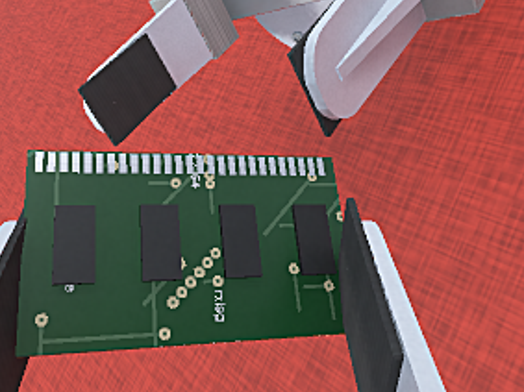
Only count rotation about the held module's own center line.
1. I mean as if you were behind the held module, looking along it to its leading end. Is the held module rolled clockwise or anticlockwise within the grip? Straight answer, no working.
Clockwise
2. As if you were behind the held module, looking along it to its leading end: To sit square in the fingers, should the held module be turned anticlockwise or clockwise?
Anticlockwise
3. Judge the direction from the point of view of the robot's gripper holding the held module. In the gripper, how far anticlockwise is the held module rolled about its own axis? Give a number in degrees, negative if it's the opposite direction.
-16
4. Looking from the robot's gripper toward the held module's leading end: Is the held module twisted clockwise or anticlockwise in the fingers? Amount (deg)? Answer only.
Clockwise, 16 deg
